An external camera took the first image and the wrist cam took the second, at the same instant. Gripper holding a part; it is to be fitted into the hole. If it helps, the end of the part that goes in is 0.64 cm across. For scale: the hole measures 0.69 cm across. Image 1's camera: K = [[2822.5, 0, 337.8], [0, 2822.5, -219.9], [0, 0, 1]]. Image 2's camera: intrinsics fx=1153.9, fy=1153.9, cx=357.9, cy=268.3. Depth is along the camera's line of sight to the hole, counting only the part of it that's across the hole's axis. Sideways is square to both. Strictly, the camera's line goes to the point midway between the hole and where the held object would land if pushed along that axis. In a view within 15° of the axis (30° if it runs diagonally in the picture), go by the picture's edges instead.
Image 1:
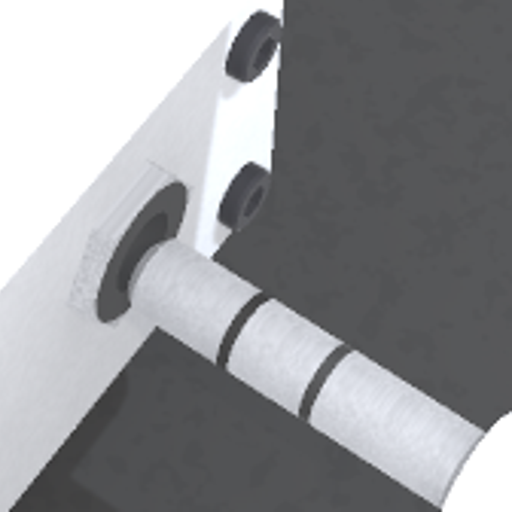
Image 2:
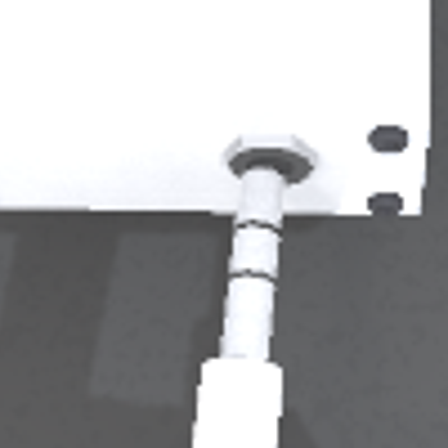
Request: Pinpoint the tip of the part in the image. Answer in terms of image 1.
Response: x=146, y=268
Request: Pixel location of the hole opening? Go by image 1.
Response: x=142, y=251
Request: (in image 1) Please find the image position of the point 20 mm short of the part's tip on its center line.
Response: x=361, y=406
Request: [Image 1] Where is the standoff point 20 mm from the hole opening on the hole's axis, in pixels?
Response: x=362, y=381
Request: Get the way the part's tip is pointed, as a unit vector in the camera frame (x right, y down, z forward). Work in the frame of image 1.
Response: [-0.82, -0.45, 0.35]
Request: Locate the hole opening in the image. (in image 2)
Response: x=270, y=167
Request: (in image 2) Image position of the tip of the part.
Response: x=263, y=174
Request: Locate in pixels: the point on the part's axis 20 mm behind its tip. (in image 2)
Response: x=250, y=302
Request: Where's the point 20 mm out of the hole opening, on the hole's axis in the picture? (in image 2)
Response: x=264, y=295
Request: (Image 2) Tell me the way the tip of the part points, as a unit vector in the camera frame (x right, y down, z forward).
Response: [0.06, -0.92, 0.39]
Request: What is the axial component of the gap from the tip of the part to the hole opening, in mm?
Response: 1.1
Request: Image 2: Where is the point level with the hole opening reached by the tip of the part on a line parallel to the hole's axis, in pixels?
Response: x=263, y=167
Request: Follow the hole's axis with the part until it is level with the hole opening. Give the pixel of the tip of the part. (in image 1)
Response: x=134, y=261
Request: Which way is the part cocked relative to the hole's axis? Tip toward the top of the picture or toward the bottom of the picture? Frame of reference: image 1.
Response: up
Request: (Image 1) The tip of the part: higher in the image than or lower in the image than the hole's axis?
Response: lower
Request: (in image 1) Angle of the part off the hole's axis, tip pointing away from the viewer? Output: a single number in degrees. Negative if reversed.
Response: 2
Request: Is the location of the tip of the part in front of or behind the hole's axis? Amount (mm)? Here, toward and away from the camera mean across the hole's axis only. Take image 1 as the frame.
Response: 0.5 mm in front
